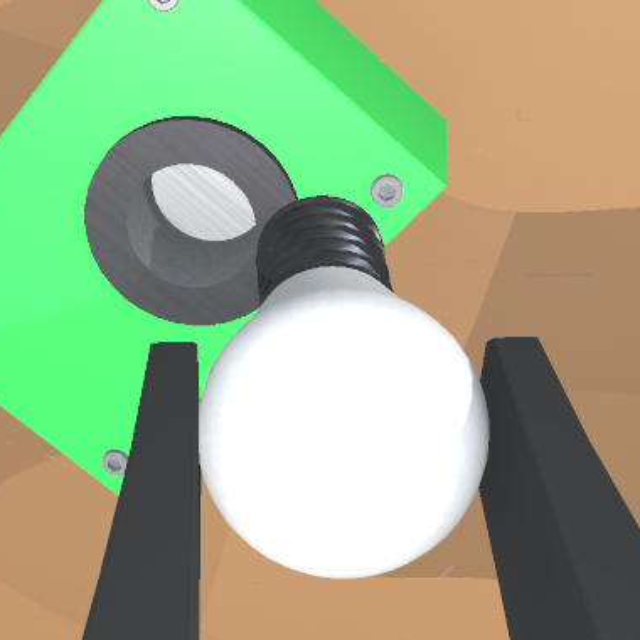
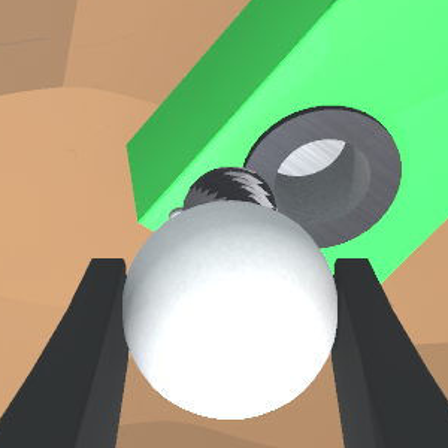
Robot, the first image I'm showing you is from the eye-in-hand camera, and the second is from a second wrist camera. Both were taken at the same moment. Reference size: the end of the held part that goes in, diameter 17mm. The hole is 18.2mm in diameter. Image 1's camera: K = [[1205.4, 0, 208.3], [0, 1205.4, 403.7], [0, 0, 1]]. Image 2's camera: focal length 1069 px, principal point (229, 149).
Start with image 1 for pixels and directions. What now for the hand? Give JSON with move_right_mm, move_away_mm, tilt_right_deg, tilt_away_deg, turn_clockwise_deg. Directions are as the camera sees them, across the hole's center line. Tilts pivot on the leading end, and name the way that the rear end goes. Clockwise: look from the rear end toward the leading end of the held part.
{"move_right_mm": -17.2, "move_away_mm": 5.8, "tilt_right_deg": -12, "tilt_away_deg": -7, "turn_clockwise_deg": 0}
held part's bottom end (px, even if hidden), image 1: (318, 247)
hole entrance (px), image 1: (190, 227)
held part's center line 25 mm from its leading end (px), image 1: (333, 366)
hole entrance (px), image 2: (322, 182)
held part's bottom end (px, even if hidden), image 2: (230, 208)
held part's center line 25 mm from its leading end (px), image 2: (230, 272)
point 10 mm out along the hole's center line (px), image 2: (335, 212)
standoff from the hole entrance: 5 mm
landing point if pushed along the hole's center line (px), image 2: (225, 191)
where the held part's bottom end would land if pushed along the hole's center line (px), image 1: (322, 231)
